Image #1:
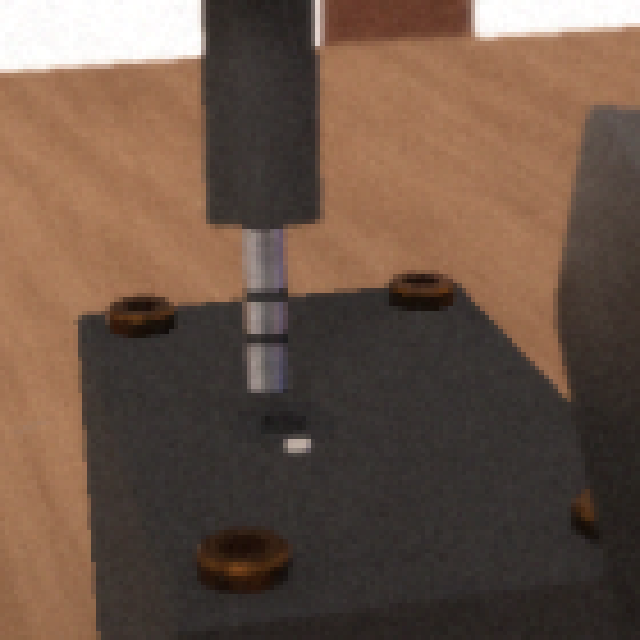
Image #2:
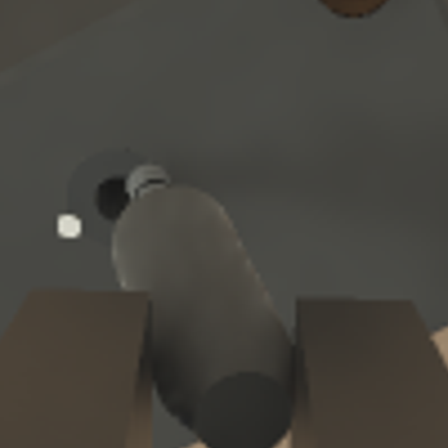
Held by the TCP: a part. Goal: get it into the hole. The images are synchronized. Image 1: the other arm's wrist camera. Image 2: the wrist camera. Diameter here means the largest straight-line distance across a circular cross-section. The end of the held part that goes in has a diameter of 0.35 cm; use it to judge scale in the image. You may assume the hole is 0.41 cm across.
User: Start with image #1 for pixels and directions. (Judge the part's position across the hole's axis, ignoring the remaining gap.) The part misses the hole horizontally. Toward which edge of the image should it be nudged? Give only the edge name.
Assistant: right
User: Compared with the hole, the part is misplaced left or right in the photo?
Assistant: Left
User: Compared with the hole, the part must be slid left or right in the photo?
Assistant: Right
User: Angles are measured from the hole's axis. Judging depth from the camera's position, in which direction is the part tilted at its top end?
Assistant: Away from the camera's position
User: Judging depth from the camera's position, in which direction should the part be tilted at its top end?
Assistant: Toward the camera's position
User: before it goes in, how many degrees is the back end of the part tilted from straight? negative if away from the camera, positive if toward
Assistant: -11°
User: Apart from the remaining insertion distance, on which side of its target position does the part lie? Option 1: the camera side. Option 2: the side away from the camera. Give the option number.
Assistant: 2
